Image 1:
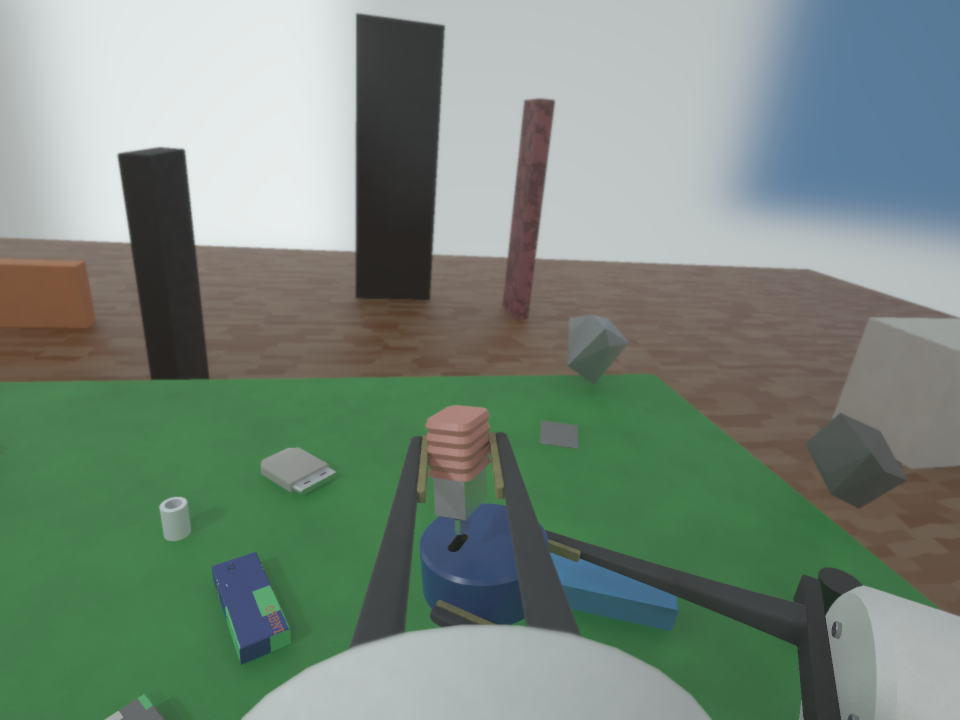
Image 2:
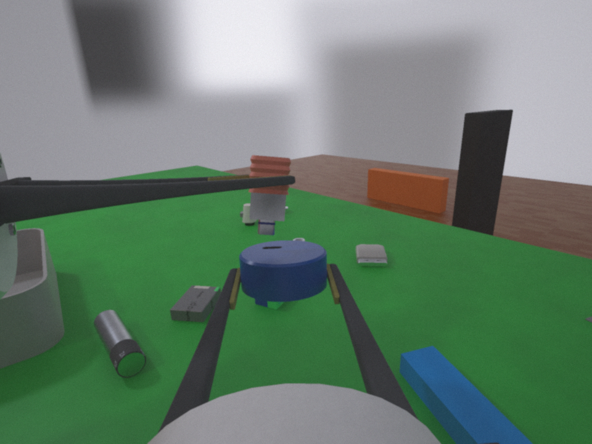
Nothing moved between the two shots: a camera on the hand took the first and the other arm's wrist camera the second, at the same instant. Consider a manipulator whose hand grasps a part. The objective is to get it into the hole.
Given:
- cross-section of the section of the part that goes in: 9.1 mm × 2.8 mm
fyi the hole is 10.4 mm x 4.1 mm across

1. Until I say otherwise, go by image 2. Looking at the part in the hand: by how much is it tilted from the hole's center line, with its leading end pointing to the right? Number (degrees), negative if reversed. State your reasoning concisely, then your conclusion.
Leading end at (265, 234)
30 mm back along its center line: (269, 177)
If it were straight, that would be at (262, 177)
The difference has a component of 6.8 px to the right
At about 1.95 px/mm, that's 6.8 / 1.95 = 3.5 mm
Its back end leans asin(3.5 / 30) = 7° that way, so its leading end points to the left
So: -7

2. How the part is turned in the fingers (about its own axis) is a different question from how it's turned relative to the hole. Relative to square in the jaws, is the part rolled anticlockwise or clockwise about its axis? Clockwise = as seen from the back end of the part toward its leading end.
Clockwise

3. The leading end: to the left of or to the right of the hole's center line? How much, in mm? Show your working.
Leading end at (265, 234), hole at (272, 247)
Gap along the axis ≈ 8.4 mm
Pushed straight in, it lands at (266, 249)
Its miss has a component of 5.5 px to the left
Scale that way ≈ 1.86 px/mm
Offset = 5.5 / 1.86 = 3.0 mm
So: 3.0 mm left

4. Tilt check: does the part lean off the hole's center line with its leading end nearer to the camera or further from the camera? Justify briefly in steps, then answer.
If it were straight, the part would be seen about 77° from end-on
It's seen about 80° from end-on
Its back end leans 80 - 77 = 3° further from the camera, so its leading end points nearer to the camera
So: Nearer

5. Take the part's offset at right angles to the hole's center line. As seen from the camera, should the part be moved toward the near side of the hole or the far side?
far

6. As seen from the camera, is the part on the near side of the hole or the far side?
near
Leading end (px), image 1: (463, 528)
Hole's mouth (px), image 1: (458, 542)
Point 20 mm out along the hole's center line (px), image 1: (455, 492)
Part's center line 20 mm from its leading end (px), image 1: (460, 473)
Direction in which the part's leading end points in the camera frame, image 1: [0.03, 0.98, 0.19]
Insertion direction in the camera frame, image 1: [0.03, 0.95, 0.32]
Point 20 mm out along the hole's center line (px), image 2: (270, 211)
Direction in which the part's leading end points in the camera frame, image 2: [-0.08, 0.99, 0.14]
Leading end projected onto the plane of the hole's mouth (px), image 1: (464, 549)

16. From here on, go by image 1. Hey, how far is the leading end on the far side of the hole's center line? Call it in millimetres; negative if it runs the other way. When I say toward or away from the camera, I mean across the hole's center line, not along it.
-4.2

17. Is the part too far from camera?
No

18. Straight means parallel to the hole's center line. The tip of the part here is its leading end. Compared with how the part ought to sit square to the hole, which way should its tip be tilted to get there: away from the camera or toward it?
Away from the camera

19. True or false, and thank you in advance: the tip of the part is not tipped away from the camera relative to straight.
True
